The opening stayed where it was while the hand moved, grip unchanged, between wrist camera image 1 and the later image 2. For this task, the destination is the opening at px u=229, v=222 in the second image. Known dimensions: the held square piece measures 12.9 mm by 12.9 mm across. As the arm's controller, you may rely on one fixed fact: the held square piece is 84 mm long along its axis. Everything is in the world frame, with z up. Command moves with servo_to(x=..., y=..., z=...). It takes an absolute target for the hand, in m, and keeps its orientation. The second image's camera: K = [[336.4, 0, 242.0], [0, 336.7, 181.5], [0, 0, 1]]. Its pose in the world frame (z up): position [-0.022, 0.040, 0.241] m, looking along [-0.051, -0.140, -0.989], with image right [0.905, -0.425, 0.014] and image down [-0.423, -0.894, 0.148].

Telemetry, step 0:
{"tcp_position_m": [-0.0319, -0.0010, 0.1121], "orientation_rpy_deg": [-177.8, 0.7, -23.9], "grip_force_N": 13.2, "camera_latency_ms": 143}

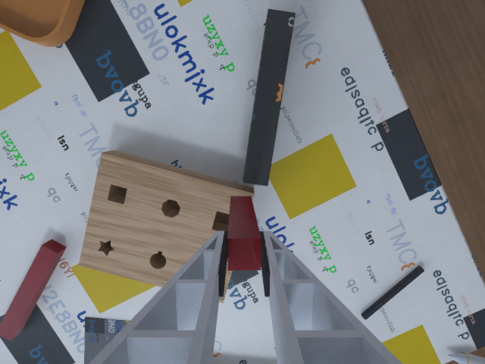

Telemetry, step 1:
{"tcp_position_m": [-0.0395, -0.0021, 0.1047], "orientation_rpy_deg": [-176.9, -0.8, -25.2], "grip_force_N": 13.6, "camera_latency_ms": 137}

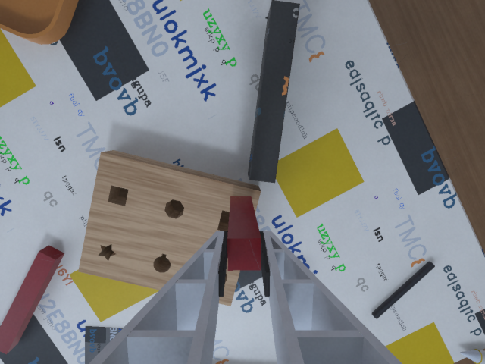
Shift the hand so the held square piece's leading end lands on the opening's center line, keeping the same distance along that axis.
servo_to(x=-0.0518, y=-0.0112, z=0.1047)

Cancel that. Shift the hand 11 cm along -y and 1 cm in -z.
servo_to(x=-0.0395, y=-0.1121, z=0.0947)

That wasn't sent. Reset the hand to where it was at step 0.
servo_to(x=-0.0319, y=-0.0010, z=0.1121)
